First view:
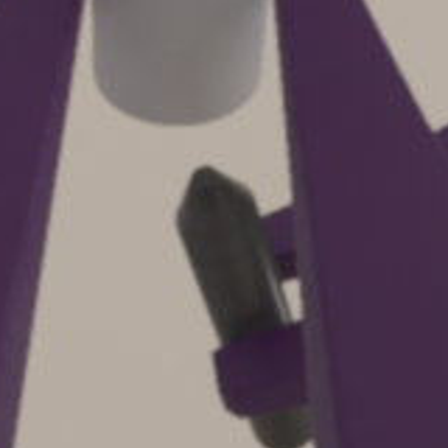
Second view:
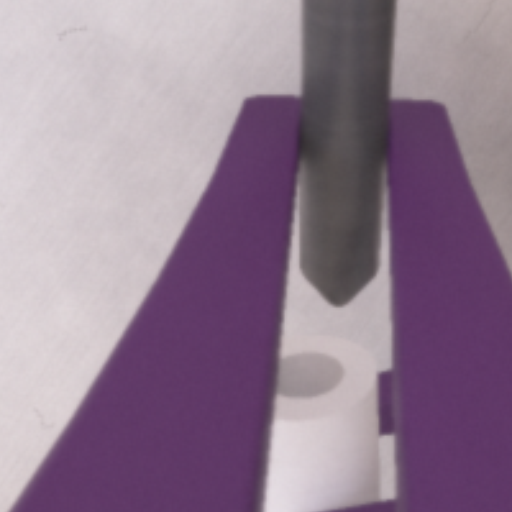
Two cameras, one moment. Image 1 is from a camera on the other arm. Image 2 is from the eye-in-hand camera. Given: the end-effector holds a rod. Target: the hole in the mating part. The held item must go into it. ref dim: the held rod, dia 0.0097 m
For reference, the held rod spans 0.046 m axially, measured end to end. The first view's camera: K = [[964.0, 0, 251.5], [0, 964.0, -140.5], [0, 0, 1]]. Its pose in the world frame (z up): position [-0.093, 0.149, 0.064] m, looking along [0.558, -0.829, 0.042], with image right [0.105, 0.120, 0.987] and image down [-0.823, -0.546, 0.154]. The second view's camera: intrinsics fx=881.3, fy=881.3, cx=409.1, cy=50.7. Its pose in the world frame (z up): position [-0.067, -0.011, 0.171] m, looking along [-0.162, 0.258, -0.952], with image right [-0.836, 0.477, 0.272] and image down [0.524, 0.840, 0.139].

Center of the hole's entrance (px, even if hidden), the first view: [178, 65]
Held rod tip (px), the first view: [203, 175]
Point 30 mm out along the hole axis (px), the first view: [172, 248]
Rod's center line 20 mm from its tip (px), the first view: [242, 291]
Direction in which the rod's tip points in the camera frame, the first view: [-0.22, -0.86, -0.46]
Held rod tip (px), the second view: [338, 297]
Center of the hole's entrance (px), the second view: [305, 374]
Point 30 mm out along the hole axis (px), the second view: [293, 158]
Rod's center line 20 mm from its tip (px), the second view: [343, 169]
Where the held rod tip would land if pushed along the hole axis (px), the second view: [342, 384]
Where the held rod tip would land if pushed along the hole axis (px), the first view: [207, 93]

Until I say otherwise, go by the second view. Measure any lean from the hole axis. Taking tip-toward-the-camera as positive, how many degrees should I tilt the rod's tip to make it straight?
16 degrees

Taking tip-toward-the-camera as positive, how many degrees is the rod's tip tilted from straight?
-16 degrees

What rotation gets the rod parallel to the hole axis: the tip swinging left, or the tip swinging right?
Right

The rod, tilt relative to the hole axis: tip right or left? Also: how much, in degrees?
3° left

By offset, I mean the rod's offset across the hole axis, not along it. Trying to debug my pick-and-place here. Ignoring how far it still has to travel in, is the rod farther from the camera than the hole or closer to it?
Closer

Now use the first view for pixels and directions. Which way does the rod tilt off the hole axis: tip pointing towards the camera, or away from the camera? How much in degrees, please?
1° away

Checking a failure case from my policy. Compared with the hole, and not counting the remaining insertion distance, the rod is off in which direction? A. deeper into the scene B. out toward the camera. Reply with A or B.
B

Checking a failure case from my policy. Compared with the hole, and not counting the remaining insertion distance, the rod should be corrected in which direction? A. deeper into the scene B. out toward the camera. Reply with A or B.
A
